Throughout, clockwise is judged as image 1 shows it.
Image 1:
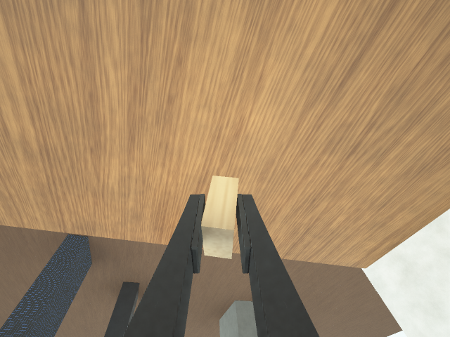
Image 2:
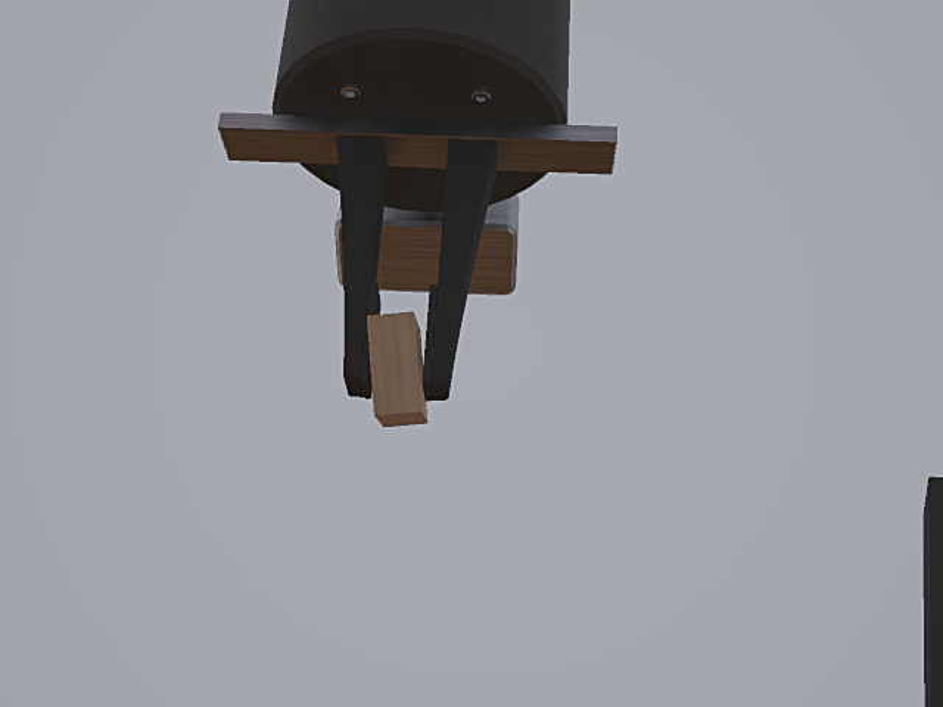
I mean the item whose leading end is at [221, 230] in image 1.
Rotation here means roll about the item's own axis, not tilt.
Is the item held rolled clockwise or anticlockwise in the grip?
clockwise

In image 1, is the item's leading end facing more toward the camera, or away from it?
away

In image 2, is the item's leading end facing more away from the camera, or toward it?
toward
